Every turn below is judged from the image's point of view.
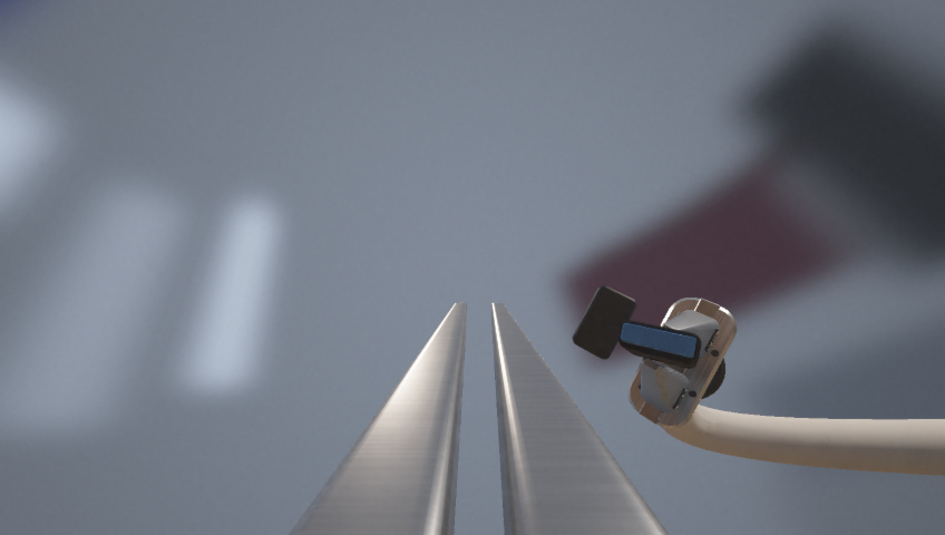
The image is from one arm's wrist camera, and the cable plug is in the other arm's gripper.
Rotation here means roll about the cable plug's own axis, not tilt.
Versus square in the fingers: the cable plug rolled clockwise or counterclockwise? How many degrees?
Counterclockwise, 16°
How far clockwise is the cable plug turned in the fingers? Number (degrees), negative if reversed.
-16
